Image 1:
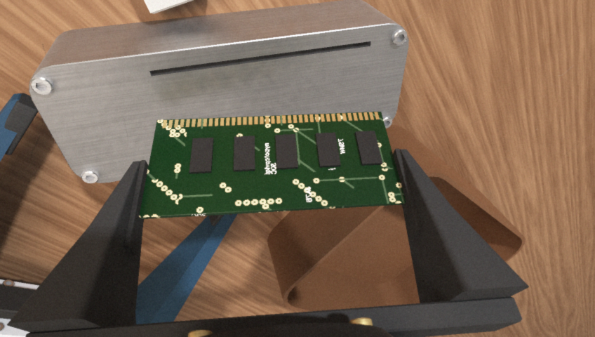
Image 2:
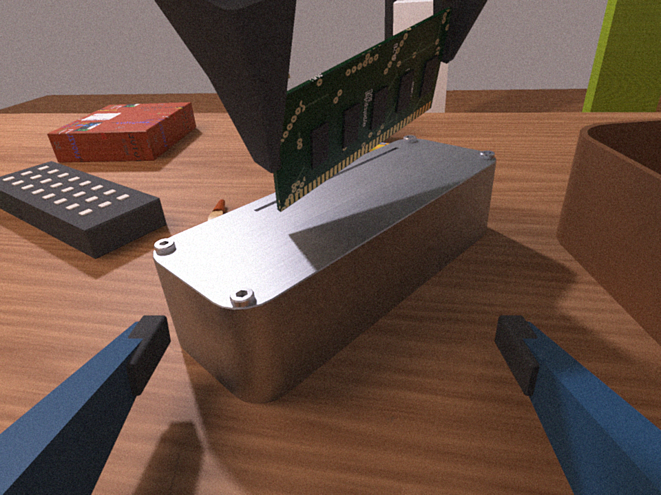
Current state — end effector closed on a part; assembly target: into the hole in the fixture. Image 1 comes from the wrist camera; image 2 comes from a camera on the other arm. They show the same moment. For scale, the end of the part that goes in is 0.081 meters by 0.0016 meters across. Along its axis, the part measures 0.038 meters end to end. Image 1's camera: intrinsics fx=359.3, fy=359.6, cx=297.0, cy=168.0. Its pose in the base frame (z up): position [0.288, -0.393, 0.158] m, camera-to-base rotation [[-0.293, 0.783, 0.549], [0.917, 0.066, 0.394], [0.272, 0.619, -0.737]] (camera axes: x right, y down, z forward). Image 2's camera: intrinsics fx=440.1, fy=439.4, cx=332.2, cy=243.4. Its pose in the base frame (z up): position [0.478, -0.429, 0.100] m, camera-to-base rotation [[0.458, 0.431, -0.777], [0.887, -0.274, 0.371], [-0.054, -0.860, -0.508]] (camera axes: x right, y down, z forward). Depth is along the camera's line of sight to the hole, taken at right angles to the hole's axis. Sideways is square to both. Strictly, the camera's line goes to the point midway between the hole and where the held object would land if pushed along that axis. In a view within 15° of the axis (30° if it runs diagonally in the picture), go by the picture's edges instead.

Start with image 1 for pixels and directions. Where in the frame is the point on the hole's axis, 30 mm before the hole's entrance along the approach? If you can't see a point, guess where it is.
(288, 96)

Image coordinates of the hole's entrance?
(267, 57)

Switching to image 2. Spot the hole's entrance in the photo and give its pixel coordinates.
(336, 174)

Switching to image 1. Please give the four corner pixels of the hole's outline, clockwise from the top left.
(154, 70), (367, 41), (366, 46), (155, 75)

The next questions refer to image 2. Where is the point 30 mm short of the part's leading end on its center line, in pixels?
(370, 74)

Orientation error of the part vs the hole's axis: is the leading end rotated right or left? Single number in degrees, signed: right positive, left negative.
-4

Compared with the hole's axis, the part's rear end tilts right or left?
right

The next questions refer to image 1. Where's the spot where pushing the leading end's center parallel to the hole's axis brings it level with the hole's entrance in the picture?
(264, 99)

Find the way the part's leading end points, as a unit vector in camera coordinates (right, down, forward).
[-0.08, -0.83, 0.55]

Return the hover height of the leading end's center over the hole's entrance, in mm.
13.0 mm

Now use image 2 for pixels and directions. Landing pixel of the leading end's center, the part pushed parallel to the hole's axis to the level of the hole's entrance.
(364, 186)

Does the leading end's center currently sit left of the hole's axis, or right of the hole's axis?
right

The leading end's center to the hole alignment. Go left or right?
left

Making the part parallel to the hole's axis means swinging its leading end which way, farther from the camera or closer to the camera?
closer

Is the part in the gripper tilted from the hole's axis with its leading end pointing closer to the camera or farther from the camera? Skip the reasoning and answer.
farther

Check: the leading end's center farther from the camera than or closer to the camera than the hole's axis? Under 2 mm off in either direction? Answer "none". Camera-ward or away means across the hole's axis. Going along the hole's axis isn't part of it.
closer

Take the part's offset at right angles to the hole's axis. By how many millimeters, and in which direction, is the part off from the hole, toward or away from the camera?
13.2 mm toward the camera

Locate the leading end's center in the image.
(363, 153)

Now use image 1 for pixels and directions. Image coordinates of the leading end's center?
(271, 116)

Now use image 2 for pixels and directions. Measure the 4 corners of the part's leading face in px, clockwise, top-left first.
(281, 207), (425, 108), (428, 110), (285, 209)

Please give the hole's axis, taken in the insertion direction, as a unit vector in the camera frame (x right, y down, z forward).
[0.05, 0.86, 0.51]

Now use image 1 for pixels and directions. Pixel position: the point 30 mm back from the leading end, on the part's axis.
(274, 187)

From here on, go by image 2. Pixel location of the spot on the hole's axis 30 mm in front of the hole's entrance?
(332, 97)

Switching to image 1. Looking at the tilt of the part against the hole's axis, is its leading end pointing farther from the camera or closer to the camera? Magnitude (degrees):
closer, 12 degrees

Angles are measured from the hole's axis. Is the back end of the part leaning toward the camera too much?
No
